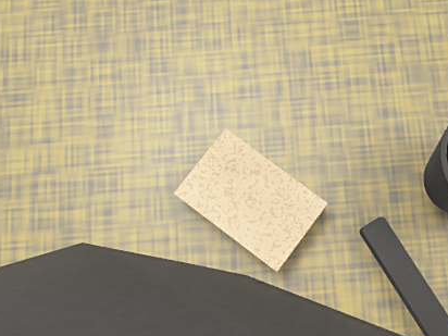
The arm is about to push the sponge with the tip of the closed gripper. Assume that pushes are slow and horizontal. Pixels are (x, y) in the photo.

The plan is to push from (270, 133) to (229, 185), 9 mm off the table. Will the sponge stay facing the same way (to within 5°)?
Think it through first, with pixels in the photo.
In the photo, it goes mostly down.
The center of mass is at (252, 200).
The push's line passes left of the center of mass.
Pushing down, left of the center of mass, turns it counterclockwise.
Answer: No.
